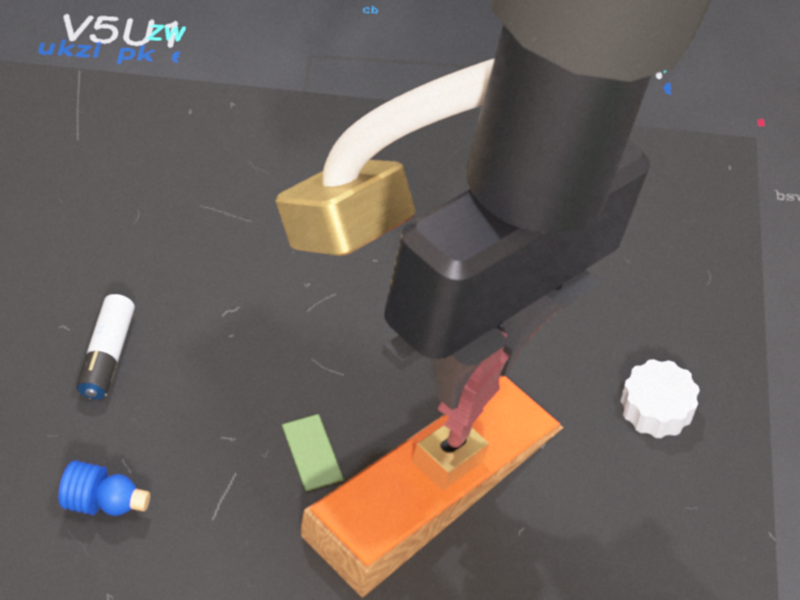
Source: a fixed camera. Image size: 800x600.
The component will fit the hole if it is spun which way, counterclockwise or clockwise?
clockwise
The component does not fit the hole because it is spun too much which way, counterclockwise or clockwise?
counterclockwise
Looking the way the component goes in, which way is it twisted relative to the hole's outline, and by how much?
Counterclockwise, 12°
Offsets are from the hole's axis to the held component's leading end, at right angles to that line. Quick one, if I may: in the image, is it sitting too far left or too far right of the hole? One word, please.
right
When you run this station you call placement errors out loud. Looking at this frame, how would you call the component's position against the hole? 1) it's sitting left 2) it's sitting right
2
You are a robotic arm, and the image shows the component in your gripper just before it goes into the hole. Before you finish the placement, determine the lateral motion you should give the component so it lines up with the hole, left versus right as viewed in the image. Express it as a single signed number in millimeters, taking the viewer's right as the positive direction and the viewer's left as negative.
-1.4 mm
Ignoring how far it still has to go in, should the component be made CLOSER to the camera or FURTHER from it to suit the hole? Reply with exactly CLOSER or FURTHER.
CLOSER
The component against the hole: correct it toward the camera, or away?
toward the camera
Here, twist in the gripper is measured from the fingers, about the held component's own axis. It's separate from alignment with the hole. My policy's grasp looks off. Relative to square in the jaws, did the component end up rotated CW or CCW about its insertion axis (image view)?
CCW
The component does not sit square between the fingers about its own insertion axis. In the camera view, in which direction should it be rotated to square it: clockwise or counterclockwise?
Clockwise
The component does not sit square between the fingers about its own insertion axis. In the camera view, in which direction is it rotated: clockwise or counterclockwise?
Counterclockwise
